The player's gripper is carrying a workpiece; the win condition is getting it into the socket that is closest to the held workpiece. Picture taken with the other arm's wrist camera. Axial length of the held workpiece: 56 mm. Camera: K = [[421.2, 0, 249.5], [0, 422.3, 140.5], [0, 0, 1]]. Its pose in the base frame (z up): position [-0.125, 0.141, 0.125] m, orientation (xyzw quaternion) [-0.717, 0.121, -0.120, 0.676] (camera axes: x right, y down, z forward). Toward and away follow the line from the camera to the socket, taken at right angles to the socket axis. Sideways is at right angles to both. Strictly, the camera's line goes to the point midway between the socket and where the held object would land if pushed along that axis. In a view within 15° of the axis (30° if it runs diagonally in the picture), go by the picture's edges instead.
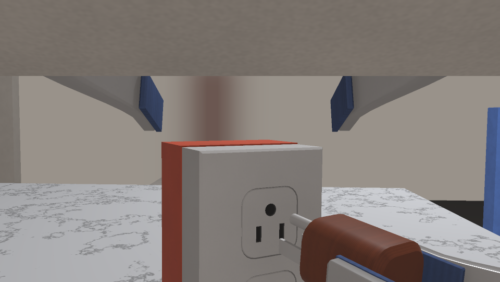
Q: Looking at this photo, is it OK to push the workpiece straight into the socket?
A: Not yet. Swing the workpiece's rear end 9 deg towards the camera, pivoting on its tip. Then guide it straight in.
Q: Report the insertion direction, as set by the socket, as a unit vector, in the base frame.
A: [-0.14, 0.99, 0.00]
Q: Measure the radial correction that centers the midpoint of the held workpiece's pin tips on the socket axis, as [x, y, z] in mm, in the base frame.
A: [0.0, 0.0, -0.1]
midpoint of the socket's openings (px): (270, 222)
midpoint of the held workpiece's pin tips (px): (291, 231)
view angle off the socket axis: 33 deg
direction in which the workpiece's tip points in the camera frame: [-0.56, -0.14, 0.81]
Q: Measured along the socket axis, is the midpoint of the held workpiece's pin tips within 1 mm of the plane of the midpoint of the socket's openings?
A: no
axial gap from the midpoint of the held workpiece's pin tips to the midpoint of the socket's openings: 1.8 cm
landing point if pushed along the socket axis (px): (270, 221)
